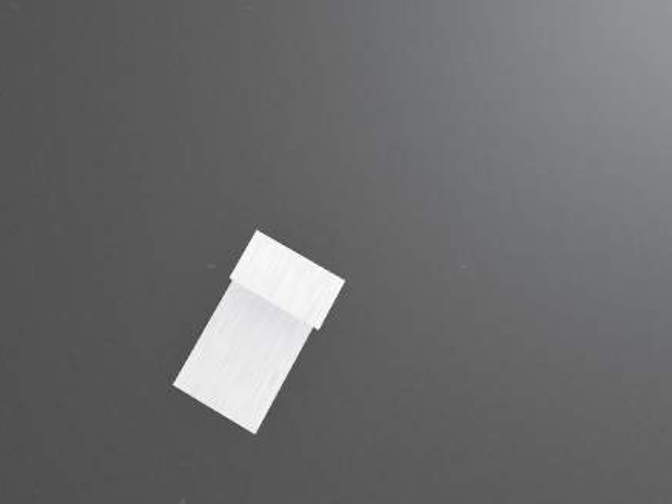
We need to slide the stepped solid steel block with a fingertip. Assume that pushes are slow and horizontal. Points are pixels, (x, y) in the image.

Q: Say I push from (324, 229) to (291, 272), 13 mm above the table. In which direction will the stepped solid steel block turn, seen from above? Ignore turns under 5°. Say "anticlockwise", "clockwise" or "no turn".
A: no turn
